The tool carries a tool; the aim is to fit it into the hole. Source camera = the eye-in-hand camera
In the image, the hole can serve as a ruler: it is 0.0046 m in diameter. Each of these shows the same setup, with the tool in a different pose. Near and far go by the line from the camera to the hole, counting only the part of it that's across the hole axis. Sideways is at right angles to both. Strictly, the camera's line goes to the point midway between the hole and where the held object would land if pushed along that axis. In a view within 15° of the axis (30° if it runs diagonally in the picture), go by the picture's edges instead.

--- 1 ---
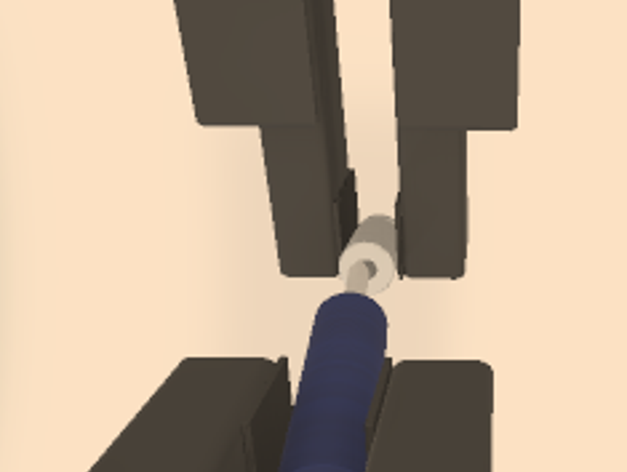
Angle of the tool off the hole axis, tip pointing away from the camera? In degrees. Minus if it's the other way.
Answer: -2.1

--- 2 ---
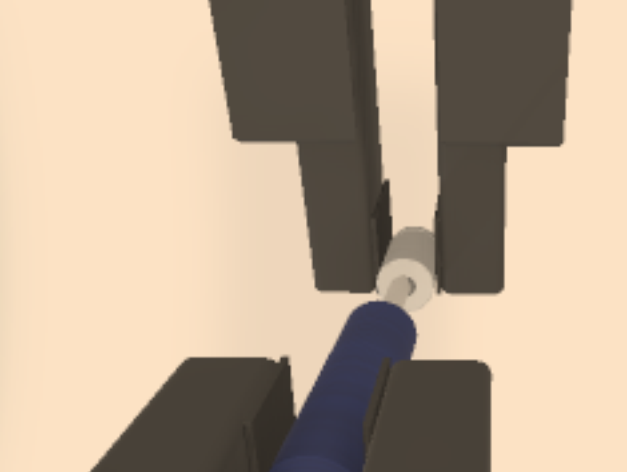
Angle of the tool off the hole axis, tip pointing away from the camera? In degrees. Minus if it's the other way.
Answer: -0.7

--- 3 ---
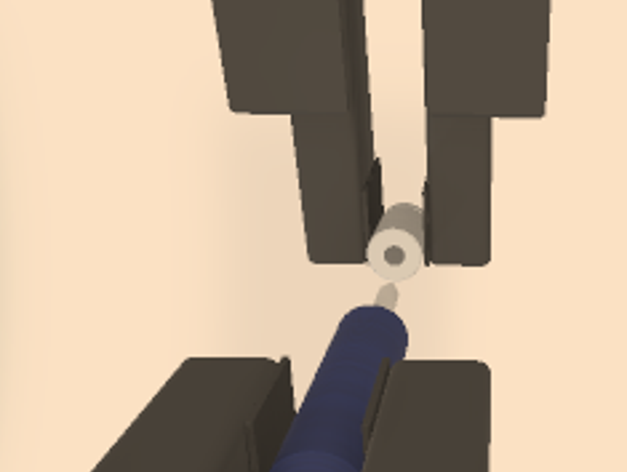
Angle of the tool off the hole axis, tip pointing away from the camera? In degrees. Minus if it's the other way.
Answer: 0.0

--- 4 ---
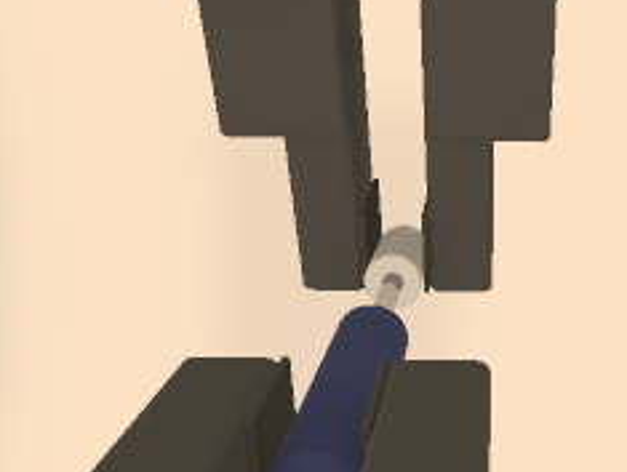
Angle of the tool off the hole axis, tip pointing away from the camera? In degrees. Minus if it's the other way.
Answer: 0.0

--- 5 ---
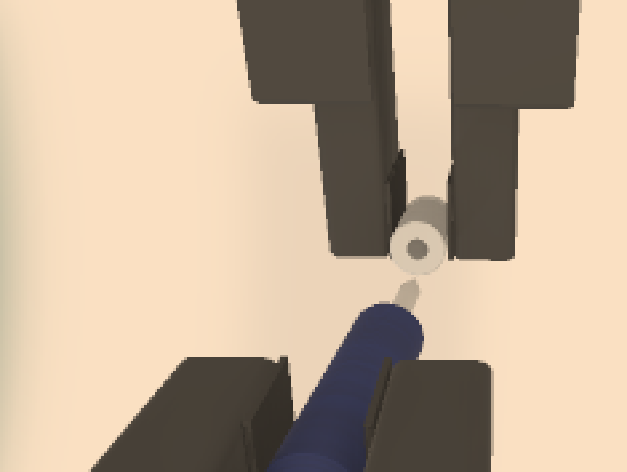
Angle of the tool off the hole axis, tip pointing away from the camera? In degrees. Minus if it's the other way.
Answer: -1.3

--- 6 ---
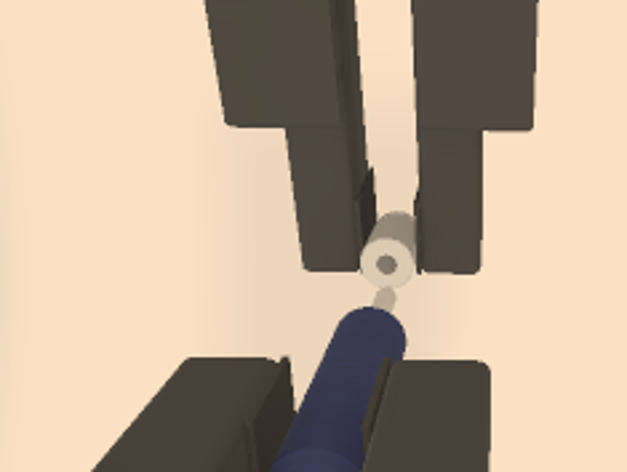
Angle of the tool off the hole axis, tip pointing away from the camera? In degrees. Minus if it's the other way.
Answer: 1.4

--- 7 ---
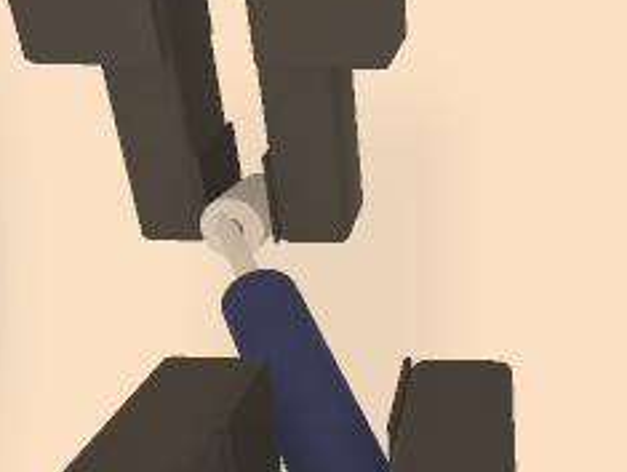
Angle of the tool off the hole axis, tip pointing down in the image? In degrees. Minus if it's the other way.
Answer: -18.1

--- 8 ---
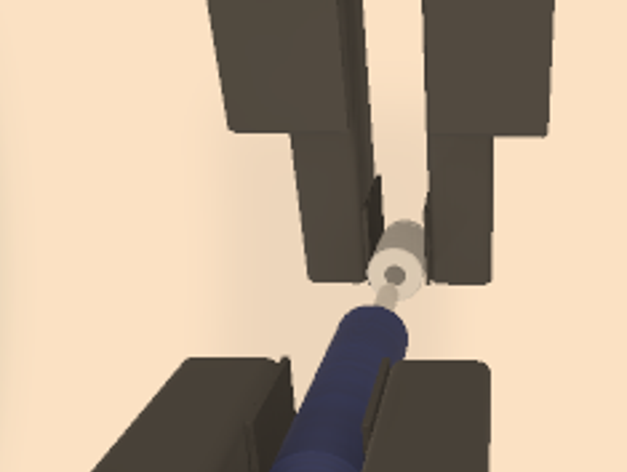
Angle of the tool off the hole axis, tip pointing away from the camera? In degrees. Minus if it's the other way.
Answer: 0.0
